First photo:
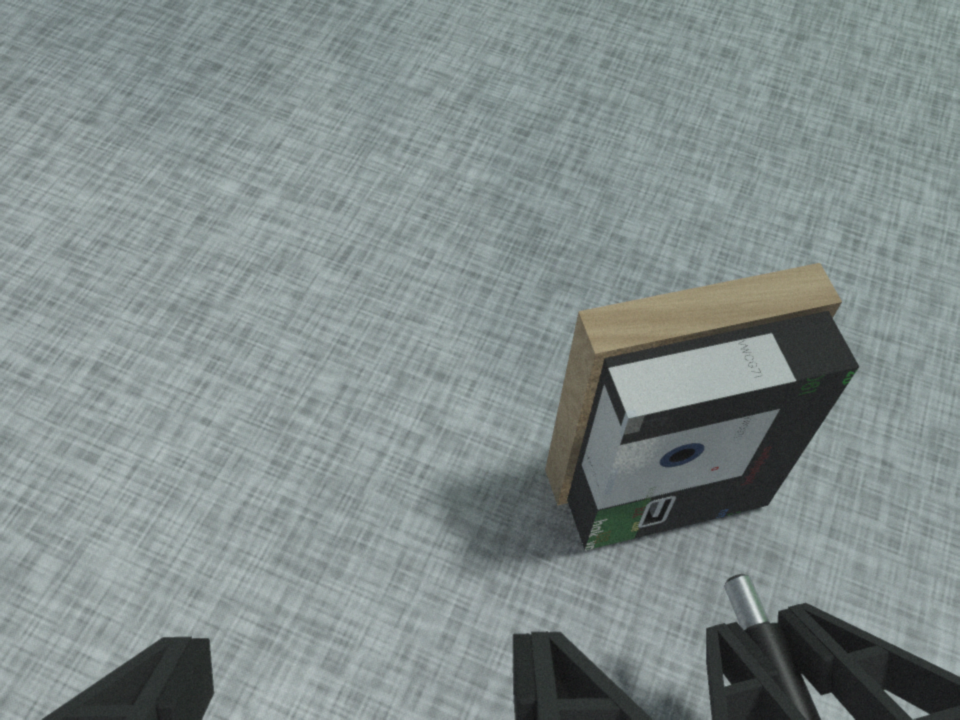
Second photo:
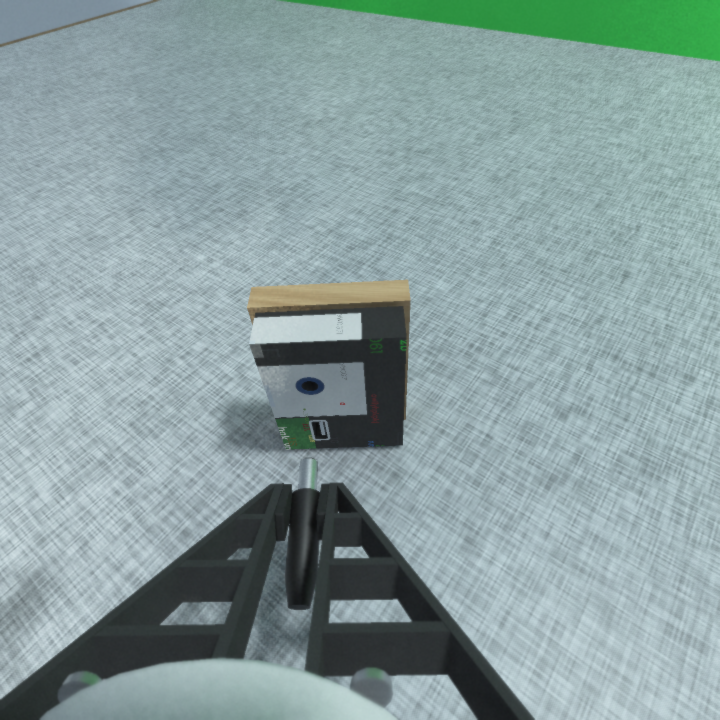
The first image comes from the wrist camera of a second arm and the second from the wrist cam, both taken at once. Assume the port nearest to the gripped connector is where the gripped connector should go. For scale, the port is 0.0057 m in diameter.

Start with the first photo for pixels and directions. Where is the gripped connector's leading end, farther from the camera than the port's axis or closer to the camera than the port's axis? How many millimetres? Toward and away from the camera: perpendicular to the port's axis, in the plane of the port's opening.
Farther, 2.4 mm

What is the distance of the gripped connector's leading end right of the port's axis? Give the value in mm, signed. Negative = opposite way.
0.3
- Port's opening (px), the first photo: (682, 455)
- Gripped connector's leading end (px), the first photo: (735, 577)
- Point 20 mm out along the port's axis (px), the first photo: (719, 543)
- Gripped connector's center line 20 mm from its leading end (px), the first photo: (777, 677)
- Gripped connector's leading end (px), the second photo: (309, 460)
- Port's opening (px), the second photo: (309, 386)
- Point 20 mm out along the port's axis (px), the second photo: (306, 437)
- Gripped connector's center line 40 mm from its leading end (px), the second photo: (299, 605)
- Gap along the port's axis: 26.9 mm
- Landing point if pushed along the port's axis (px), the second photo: (314, 389)
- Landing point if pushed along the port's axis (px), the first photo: (685, 458)

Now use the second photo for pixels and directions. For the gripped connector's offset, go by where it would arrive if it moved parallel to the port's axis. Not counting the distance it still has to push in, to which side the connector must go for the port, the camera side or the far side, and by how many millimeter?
To the camera side, 1.9 mm.

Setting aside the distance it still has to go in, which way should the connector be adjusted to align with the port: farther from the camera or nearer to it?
Nearer
